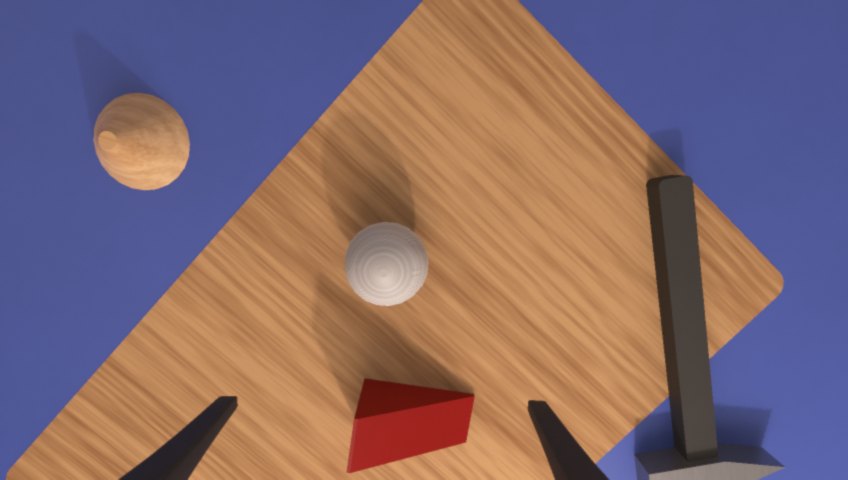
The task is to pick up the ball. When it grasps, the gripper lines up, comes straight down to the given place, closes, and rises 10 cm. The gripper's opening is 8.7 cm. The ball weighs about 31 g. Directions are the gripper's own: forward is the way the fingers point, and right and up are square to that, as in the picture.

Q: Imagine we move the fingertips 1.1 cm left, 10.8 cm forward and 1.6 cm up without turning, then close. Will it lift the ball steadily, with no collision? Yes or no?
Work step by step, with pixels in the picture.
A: Open fingertips: [292, 267] and [462, 270]
Their height above the table: 4.3 cm
Way in: clear.
The fingers overlap it by 0.3 cm from their tips.
They meet a corner or a slope.
That's too steep for friction to hold.
Answer: No
